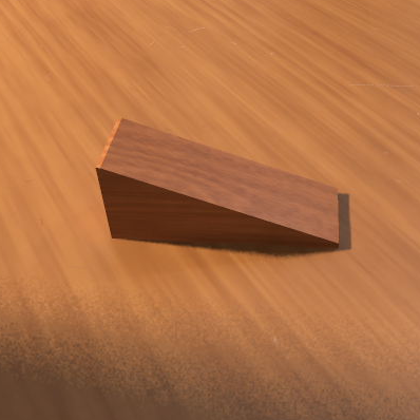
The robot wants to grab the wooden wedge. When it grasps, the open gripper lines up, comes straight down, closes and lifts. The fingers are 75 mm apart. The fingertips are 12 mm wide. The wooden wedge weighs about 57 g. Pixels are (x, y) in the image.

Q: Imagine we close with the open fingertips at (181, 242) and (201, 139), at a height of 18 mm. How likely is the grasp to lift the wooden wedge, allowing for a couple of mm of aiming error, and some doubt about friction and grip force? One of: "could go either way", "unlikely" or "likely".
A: likely
